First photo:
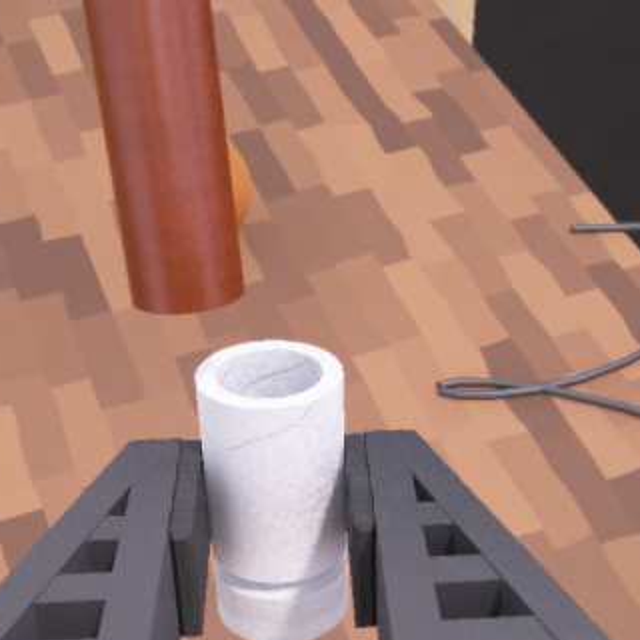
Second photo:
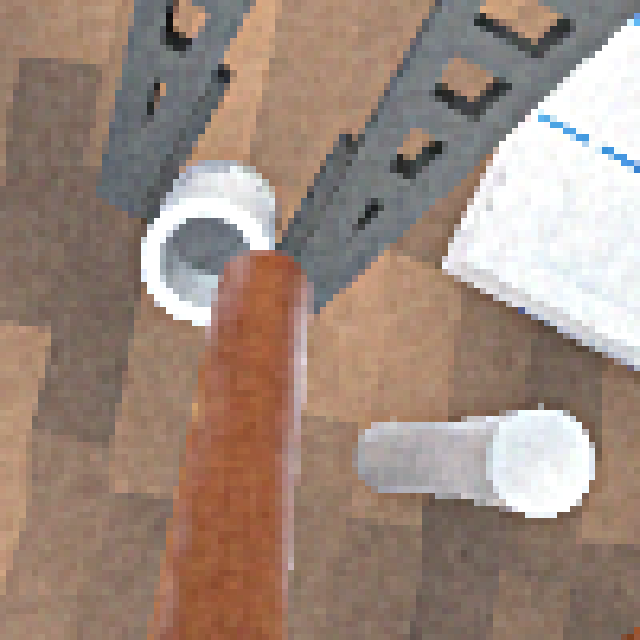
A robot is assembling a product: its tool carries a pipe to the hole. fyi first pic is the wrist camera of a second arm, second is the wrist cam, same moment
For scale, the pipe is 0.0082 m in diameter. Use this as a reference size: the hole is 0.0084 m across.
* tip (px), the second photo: (263, 295)
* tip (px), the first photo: (188, 295)
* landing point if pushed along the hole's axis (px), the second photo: (266, 278)

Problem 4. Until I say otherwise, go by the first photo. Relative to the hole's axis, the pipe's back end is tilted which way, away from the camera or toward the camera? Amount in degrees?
5 degrees away
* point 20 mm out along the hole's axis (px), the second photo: (190, 308)
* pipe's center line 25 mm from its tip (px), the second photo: (249, 393)
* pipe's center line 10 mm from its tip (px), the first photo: (168, 156)
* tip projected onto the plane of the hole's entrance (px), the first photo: (197, 383)
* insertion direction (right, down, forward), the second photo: [0.00, -0.17, 0.99]

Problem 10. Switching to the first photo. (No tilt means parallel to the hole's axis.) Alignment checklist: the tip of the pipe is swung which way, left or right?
right

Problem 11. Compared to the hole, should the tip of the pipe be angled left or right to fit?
Left.
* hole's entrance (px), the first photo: (269, 373)
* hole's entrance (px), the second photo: (205, 261)
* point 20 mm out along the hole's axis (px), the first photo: (252, 111)
